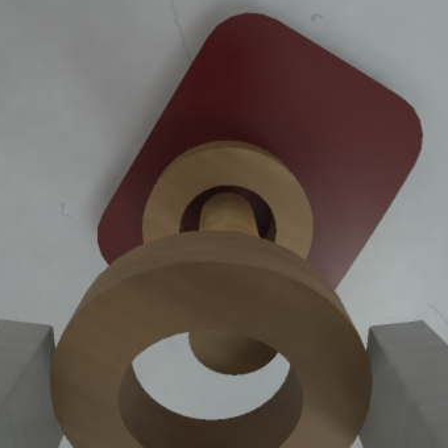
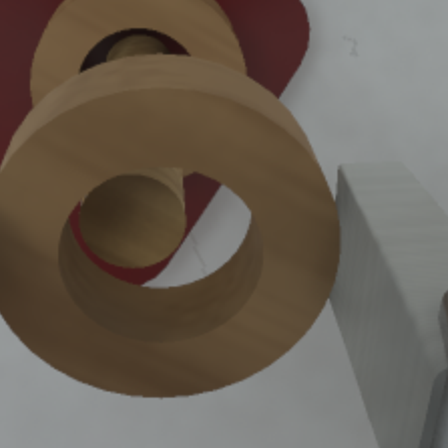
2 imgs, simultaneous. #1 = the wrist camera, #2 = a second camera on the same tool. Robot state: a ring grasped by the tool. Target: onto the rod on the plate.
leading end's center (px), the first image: (211,359)
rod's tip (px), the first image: (235,337)
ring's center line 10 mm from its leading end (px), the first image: (210,400)
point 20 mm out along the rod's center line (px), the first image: (242,424)
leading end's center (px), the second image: (159,210)
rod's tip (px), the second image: (132,222)
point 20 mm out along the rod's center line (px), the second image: (128,318)
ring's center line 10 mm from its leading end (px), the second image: (160,254)
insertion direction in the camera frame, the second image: [-0.01, -0.33, 0.94]
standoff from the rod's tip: 2 mm
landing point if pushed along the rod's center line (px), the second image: (159,203)
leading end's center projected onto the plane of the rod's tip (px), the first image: (211,352)
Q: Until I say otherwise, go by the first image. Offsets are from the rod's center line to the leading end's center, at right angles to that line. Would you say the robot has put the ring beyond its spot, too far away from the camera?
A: Yes
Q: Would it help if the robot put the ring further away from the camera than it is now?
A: No
